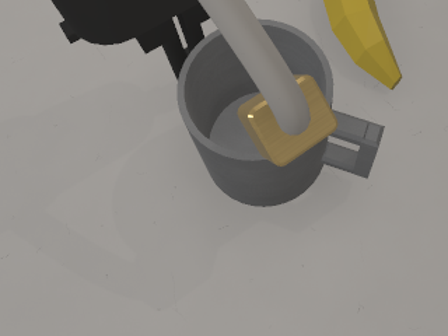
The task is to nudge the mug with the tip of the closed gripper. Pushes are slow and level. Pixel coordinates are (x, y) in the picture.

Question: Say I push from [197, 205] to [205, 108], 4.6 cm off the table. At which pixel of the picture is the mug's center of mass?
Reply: [271, 125]

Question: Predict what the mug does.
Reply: It slides, and turns clockwise by about 40° (seen from above).
